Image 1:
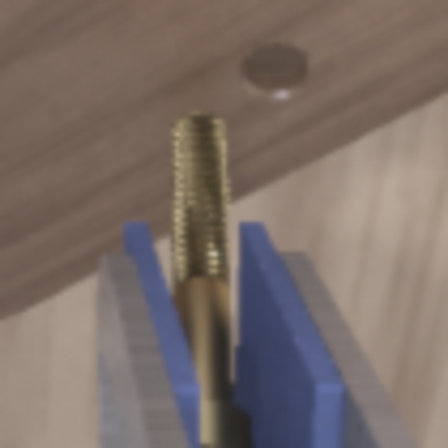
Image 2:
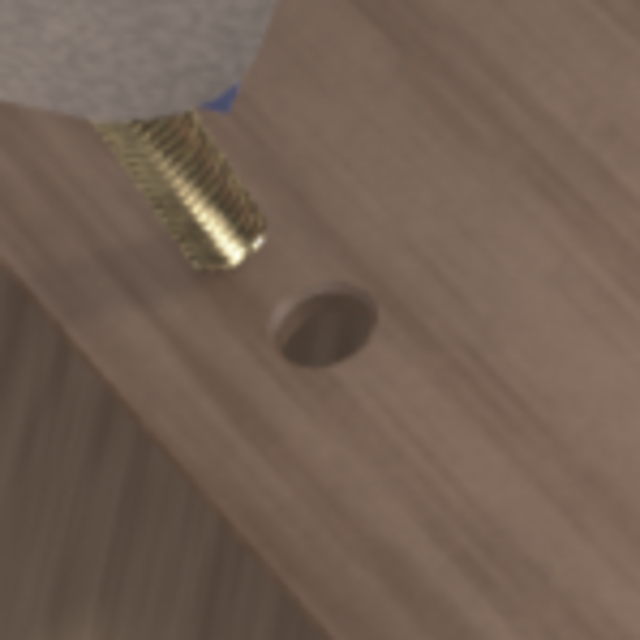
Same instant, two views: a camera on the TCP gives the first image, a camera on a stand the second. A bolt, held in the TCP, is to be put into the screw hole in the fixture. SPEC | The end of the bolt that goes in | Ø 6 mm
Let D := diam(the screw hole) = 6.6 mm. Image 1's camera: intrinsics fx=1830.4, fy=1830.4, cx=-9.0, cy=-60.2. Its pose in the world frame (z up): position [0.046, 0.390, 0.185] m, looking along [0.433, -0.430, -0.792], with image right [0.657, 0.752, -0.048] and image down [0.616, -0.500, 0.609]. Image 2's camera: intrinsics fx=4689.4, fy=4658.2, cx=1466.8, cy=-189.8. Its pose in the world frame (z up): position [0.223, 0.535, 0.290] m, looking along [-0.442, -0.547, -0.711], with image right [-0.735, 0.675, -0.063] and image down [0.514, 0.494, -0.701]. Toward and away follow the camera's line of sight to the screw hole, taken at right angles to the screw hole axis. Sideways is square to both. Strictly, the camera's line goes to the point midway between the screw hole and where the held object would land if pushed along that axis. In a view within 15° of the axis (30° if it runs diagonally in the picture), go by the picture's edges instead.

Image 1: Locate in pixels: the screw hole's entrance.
[276, 71]
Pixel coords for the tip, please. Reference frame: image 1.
[198, 126]
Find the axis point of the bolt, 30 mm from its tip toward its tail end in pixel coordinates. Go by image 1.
[202, 381]
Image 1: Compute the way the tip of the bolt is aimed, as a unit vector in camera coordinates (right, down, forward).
[0.06, -0.74, 0.67]
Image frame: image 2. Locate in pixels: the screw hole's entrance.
[321, 325]
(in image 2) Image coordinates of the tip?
[228, 240]
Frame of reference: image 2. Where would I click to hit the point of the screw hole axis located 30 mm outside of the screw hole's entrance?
[211, 35]
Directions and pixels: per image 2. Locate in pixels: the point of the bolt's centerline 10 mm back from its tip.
[166, 149]
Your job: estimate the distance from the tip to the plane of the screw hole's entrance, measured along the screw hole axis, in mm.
0.6 mm
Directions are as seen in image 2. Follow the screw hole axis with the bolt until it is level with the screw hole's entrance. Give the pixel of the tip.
[230, 246]
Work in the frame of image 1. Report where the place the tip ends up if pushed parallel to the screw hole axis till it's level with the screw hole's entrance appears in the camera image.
[197, 122]
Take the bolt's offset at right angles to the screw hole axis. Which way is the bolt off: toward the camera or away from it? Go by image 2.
Away from the camera, 10.0 mm.
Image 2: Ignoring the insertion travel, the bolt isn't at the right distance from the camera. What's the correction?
Bring it closer to the camera.
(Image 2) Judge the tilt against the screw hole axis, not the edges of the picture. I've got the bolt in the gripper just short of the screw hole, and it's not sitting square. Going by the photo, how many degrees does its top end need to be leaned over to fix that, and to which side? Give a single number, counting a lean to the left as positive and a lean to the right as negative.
-9°
